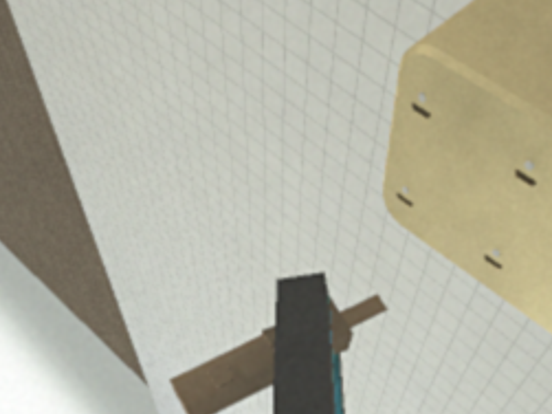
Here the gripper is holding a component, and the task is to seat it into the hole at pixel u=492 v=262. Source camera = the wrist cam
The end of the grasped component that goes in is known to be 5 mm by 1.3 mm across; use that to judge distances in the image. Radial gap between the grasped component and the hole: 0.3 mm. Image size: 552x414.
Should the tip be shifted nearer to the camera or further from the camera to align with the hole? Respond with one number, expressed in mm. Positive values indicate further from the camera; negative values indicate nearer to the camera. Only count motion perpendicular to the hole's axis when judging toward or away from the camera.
-3.2
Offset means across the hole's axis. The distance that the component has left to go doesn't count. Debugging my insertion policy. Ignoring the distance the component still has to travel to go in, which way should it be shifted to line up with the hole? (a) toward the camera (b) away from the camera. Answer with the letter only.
a
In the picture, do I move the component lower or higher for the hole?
Move it lower in the picture.
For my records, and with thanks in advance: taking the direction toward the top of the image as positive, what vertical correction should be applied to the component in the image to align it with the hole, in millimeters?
-11.1 mm
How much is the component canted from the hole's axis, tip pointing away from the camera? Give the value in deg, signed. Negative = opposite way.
-5.7
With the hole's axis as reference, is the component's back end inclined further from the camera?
Yes
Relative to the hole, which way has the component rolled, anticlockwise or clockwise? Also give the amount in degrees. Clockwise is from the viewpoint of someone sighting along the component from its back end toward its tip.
Can't tell exactly from this view: probably between 33.0° clockwise and 8.0° anticlockwise. I'd look again from closer, or from another side.
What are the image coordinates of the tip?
(382, 302)
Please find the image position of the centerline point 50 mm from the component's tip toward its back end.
(195, 395)
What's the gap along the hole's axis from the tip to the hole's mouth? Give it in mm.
28.4 mm
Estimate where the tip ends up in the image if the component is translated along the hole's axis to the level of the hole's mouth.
(456, 235)
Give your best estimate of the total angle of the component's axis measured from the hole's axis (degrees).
16.1°
